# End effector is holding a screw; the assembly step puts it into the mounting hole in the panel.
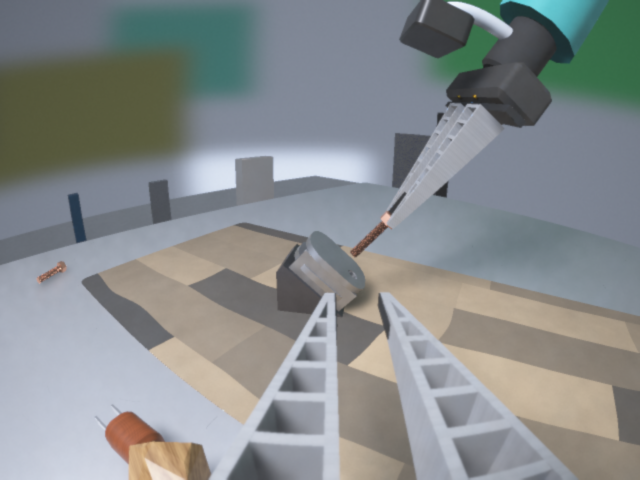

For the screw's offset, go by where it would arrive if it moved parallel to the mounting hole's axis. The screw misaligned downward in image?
No
